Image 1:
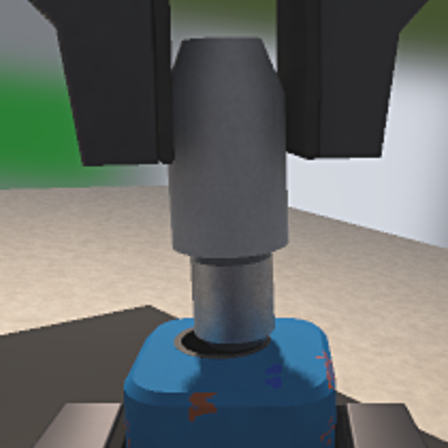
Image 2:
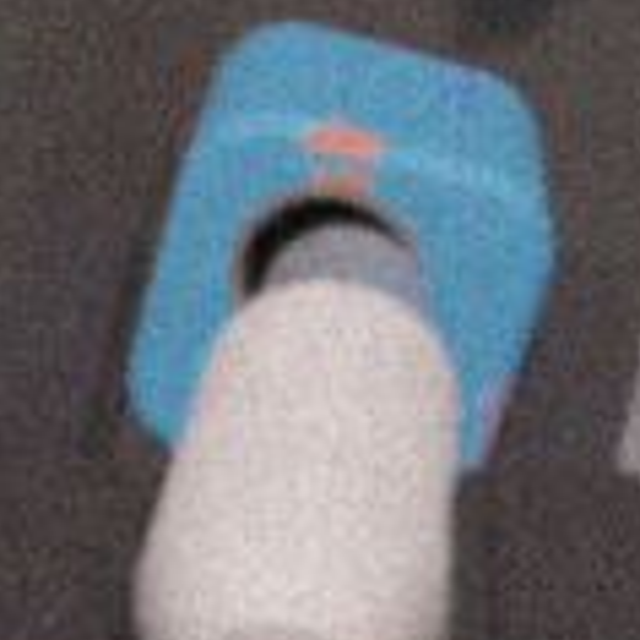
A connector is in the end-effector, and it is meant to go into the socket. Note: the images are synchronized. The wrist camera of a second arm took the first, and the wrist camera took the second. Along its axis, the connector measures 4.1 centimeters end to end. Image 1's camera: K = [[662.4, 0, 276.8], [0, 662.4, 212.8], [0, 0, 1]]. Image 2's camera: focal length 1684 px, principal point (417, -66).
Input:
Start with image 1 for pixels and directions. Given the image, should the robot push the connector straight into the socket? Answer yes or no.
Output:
No. Shift the connector 1.8 mm left and 0.8 mm away from the camera. Then guide it straight in.
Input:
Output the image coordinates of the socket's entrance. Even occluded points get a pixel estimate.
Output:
(222, 339)
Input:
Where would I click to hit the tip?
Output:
(235, 339)
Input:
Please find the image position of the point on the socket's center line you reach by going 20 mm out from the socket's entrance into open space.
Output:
(220, 200)
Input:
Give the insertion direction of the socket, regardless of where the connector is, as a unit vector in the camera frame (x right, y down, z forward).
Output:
[0.00, 0.98, 0.19]
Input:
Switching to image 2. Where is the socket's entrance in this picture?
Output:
(324, 273)
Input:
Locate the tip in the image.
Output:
(347, 290)
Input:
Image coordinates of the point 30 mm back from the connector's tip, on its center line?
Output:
(300, 566)
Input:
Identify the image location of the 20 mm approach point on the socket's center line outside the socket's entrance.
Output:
(301, 437)
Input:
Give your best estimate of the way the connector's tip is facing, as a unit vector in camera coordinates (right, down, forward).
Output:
[0.04, -0.27, 0.96]
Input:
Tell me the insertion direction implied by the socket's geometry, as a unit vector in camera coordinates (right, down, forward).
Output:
[0.01, -0.28, 0.96]
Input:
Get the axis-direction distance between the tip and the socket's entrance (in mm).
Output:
0.3 mm
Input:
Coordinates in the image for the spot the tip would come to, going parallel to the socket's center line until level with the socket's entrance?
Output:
(347, 289)
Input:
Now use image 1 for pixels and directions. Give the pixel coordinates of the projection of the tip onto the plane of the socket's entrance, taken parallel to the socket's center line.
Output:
(235, 341)
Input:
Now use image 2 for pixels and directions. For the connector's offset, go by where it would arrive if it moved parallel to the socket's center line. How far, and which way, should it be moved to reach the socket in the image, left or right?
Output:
1.7 mm left
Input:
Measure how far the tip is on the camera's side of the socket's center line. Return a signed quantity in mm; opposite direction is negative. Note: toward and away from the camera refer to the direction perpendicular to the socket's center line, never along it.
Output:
-1.0
